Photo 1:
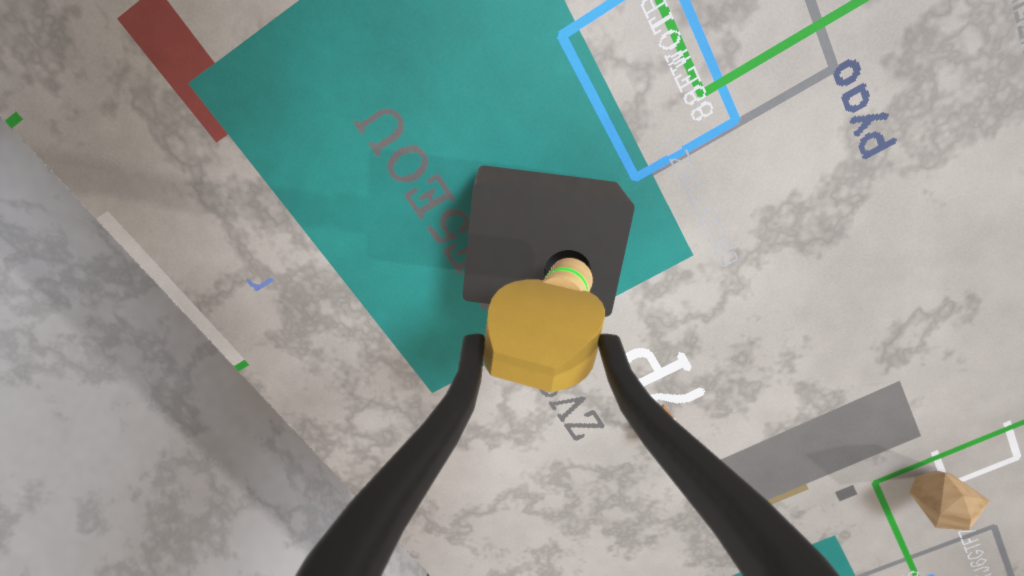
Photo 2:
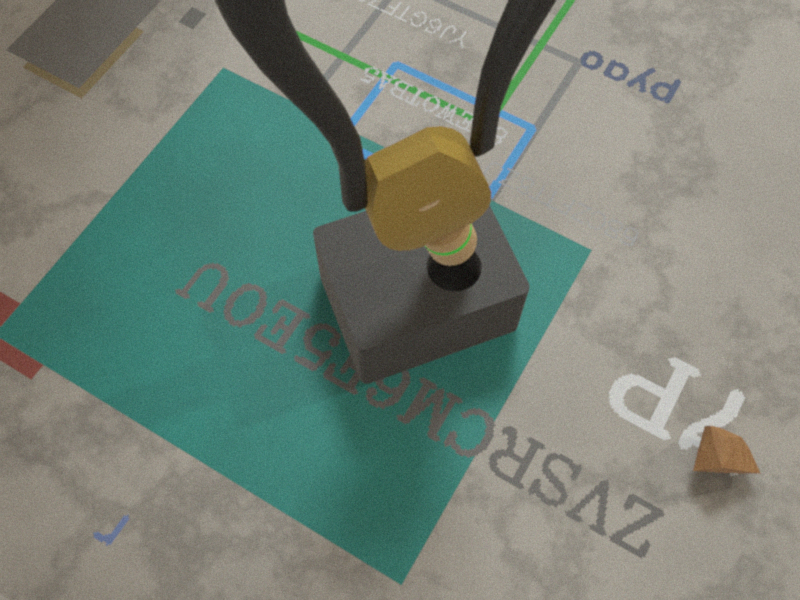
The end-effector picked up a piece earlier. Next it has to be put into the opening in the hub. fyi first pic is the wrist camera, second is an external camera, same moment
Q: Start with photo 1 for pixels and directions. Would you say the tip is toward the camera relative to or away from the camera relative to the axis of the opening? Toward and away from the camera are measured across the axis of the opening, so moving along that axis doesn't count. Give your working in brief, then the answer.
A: Photo 1: tip at (571, 277), opening at (567, 272)
Photo 2: tip at (452, 242), opening at (454, 266)
Let g be the gap along the axis, d the offset away from photo 1's camera, and s the offset to the right in photo 1
s ≈ 0.7 mm
In photo 1 it looks 2.1 mm out along the axis: 0.39 g + 0.92 d = 2.1
In photo 2 it looks 7.2 mm out along the axis: 0.47 g - 0.55 d + 0.69 s = 7.2
Solving: g = 11.3 mm, d = -2.5 mm
Answer: Toward
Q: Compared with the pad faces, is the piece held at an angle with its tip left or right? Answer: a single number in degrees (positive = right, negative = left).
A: 17
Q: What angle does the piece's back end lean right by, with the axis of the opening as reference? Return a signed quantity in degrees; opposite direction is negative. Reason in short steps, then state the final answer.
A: Tip at (571, 277)
50 mm back along its center line: (533, 350)
If it were straight, that would be at (589, 351)
The difference has a component of 54.1 px left
At about 3.83 px/mm, that's 54.1 / 3.83 = 14.1 mm
Its back end leans asin(14.1 / 50) = 16° that way, so its tip points right
Answer: -16
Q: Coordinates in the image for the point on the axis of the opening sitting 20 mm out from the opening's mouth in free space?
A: (573, 295)
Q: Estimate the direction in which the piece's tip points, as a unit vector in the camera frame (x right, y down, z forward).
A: [0.29, -0.40, 0.87]
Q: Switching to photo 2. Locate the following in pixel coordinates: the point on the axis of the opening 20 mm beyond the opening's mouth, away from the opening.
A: (458, 234)
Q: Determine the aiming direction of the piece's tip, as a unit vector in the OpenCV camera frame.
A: [0.24, 0.28, 0.93]
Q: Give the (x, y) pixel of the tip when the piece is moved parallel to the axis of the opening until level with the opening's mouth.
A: (450, 260)
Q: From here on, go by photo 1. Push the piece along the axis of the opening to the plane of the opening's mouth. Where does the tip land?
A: (567, 265)
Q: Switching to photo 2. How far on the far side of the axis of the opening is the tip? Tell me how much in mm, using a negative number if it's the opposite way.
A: 2.1
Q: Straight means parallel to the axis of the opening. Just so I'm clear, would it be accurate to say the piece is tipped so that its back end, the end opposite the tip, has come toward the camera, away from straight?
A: Yes
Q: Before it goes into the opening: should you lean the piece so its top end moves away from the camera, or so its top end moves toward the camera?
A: away
